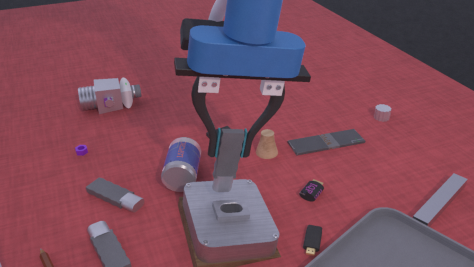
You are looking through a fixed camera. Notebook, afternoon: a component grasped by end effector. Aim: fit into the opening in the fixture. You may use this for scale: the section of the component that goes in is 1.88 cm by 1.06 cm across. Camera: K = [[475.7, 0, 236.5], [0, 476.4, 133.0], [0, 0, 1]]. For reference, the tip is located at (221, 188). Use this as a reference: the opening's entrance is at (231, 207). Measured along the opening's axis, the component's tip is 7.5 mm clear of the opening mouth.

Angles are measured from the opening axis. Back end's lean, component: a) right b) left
a
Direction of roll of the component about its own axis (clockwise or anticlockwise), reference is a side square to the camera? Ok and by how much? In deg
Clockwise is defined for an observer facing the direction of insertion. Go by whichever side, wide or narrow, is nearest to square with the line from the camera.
Anticlockwise, 19°
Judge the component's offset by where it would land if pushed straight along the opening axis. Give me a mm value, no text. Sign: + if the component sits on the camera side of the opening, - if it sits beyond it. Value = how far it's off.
-16
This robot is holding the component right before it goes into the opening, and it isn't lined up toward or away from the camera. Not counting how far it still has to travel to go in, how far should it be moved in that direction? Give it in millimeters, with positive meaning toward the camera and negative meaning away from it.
+16 mm
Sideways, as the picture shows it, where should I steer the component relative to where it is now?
Further right
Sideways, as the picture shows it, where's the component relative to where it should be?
Too far left
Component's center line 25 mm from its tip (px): (225, 167)
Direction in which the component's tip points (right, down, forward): [-0.18, 0.85, 0.49]
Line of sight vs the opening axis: 51°
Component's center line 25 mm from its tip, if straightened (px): (224, 167)
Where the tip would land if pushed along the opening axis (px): (220, 195)
